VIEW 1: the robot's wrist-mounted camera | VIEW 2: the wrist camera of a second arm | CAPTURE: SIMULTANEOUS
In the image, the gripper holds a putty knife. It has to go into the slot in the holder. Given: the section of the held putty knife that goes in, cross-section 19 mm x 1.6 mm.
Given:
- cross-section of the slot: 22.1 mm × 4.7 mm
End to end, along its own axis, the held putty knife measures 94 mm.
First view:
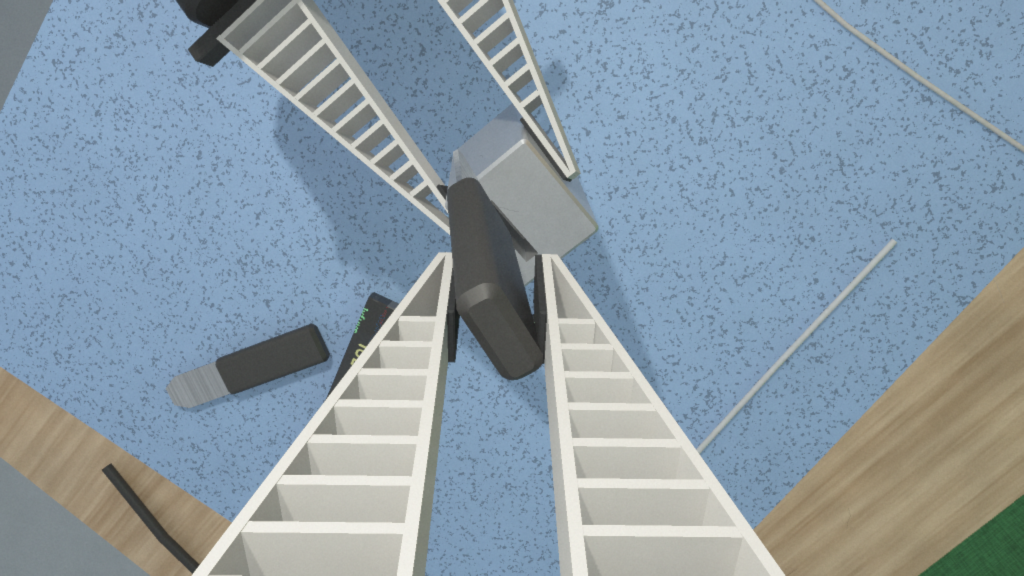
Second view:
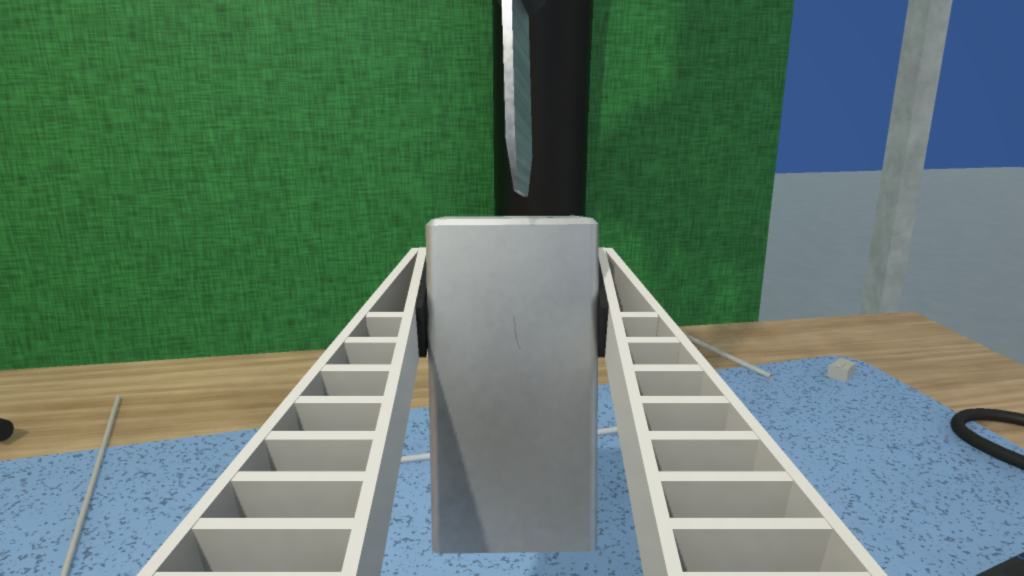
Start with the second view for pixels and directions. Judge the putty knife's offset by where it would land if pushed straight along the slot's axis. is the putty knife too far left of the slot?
yes
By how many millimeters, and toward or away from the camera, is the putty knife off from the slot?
22.9 mm toward the camera.
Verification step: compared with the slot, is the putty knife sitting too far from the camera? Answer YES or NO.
NO
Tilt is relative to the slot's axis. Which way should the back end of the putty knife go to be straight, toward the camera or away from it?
Toward the camera, by 5°.
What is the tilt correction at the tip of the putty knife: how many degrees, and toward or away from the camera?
5° away from the camera
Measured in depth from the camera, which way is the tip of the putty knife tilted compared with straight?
Toward the camera
